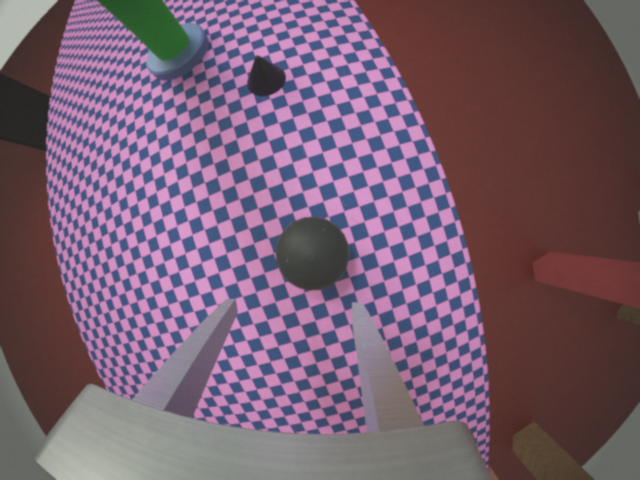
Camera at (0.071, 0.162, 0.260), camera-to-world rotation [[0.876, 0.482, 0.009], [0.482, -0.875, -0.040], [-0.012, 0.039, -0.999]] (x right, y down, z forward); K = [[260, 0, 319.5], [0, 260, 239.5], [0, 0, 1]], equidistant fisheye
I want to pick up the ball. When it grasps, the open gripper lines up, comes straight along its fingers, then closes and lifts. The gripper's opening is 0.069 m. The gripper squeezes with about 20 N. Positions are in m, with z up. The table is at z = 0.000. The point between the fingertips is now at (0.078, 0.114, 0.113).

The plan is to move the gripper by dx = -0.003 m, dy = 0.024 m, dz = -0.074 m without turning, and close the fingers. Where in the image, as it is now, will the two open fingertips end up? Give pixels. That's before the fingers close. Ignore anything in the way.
(272, 256) and (352, 257)

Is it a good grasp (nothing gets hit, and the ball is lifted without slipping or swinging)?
Yes.
